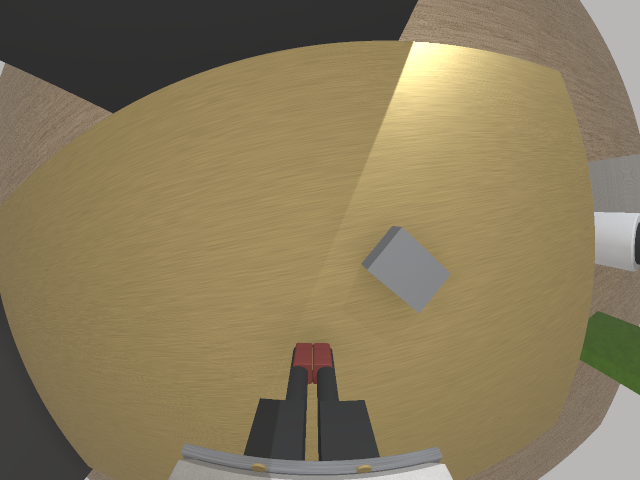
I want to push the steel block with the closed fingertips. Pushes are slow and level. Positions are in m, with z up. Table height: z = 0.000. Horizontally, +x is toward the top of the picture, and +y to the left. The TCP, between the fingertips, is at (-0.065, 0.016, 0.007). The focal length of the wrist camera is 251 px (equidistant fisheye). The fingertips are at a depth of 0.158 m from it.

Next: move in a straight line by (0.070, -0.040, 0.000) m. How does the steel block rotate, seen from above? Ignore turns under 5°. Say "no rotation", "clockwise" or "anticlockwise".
clockwise

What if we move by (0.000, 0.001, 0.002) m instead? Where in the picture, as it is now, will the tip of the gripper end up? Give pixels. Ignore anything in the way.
(311, 353)

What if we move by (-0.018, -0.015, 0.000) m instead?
(334, 373)

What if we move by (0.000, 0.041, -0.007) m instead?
(255, 345)
